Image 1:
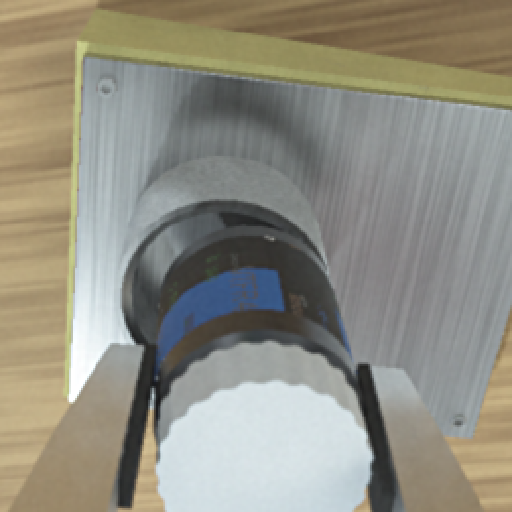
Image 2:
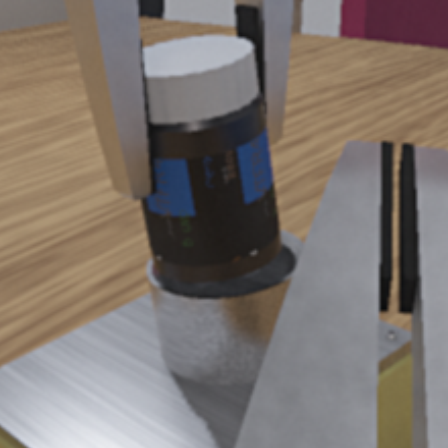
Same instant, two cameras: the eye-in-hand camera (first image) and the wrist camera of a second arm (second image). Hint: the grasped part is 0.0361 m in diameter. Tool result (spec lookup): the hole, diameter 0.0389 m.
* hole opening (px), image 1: (223, 302)
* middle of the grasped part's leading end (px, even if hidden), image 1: (246, 303)
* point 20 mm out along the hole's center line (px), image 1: (223, 349)
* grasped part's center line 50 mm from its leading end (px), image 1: (261, 444)
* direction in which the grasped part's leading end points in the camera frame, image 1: [-0.06, -0.54, 0.84]
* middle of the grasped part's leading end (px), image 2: (218, 256)
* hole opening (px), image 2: (226, 259)
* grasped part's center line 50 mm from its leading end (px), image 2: (190, 84)
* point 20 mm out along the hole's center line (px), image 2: (218, 193)
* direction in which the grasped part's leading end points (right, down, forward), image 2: [0.07, 0.91, 0.41]
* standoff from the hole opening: 3.3 mm
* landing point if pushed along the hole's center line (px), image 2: (219, 267)
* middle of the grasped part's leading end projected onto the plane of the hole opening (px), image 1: (245, 296)

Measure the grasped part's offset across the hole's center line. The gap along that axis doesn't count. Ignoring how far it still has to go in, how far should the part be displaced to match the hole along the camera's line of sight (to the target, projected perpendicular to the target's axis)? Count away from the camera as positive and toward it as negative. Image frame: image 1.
+1.4 mm

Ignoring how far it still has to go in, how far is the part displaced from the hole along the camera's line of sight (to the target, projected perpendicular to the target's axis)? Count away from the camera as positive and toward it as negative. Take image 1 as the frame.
-1.4 mm

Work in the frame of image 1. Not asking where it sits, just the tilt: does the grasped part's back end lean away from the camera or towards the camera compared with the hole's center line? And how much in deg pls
away, 1°

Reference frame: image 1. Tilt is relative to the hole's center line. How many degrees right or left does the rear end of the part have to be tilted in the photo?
2° left.

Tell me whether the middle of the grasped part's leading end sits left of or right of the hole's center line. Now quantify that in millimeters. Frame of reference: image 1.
right, 4.7 mm

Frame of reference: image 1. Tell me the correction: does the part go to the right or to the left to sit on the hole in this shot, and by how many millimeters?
To the left, 4.7 millimeters

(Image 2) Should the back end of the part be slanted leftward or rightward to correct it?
It should be slanted rightward.

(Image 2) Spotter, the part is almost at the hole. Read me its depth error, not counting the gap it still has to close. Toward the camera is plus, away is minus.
+4.4 mm

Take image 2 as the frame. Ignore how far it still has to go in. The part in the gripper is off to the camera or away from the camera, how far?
To the camera, 4.4 mm.
